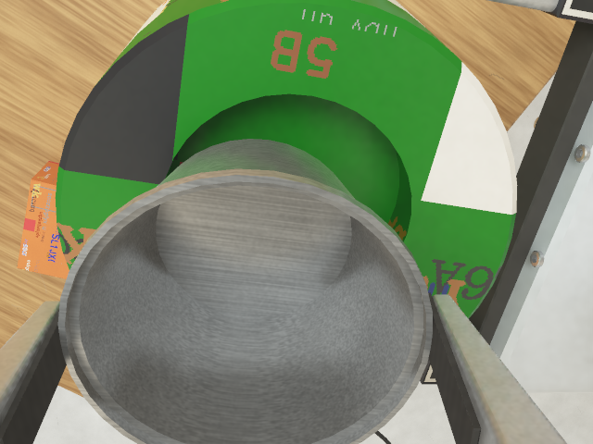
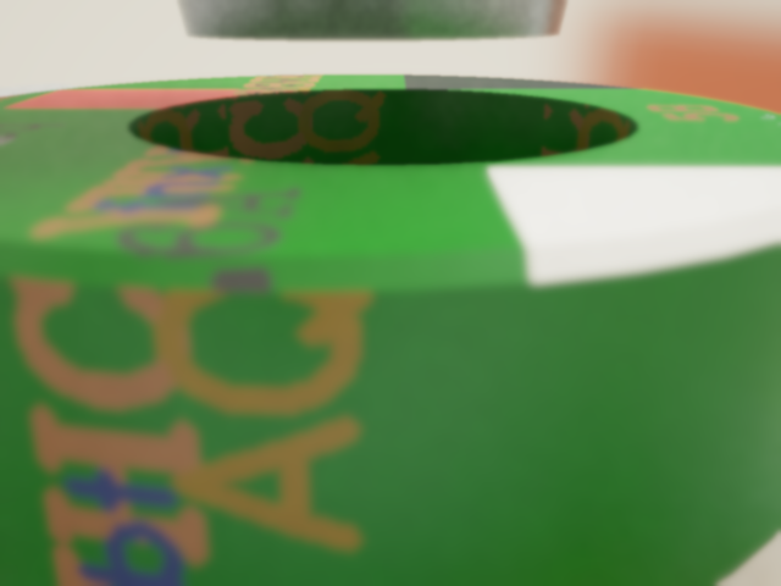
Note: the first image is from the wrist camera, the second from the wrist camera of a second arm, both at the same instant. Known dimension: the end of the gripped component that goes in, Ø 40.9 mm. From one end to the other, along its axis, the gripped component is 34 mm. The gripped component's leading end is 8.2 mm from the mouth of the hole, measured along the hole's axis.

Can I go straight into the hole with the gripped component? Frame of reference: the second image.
Not yet. Move the gripped component 6.9 mm towards the camera. Then push it straight in.
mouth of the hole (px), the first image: (287, 215)
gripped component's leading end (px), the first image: (254, 234)
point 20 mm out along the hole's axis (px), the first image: (291, 266)
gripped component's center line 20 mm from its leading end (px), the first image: (251, 291)
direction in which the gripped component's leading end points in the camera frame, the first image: [-0.03, -0.48, 0.88]
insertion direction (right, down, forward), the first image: [-0.05, -0.48, 0.88]
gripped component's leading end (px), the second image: (373, 33)
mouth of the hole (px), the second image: (383, 116)
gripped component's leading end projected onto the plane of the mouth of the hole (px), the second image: (374, 107)
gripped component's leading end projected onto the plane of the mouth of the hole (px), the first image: (254, 215)
